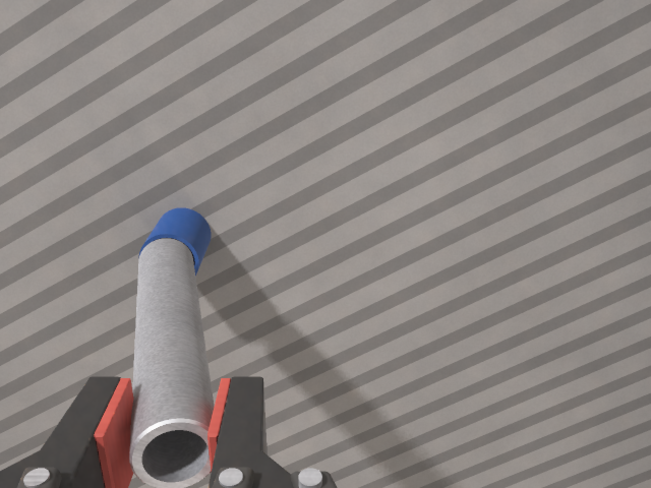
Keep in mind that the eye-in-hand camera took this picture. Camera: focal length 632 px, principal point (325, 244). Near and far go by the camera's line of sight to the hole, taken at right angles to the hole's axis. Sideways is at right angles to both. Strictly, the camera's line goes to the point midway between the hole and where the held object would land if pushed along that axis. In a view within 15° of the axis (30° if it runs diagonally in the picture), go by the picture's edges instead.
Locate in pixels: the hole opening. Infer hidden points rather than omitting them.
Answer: (169, 261)

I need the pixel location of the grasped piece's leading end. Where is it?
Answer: (166, 262)

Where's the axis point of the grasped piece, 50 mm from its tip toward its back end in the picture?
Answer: (169, 329)

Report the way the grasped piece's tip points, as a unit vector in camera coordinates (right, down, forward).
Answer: [-0.24, -0.38, 0.89]

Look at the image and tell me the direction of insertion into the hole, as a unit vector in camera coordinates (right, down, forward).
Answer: [0.00, -0.41, 0.91]

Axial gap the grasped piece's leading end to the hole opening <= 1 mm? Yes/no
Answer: no

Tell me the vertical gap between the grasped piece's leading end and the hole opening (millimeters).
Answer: 10 mm

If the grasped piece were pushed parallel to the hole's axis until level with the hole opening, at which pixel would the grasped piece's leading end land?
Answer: (172, 251)

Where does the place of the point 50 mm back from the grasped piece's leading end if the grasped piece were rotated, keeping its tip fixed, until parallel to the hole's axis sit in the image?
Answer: (128, 333)

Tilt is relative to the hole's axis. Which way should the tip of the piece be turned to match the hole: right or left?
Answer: Right

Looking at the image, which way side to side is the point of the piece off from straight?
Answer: Left

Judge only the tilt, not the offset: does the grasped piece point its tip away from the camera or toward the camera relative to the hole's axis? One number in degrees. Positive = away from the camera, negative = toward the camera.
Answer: 7.9

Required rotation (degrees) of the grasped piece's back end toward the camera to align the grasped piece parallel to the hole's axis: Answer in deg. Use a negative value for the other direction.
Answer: -7.9

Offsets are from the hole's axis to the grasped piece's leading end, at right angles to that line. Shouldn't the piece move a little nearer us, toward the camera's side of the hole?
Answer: No

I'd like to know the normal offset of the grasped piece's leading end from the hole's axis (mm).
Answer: 5 mm

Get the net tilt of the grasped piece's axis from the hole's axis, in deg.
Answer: 14.2°
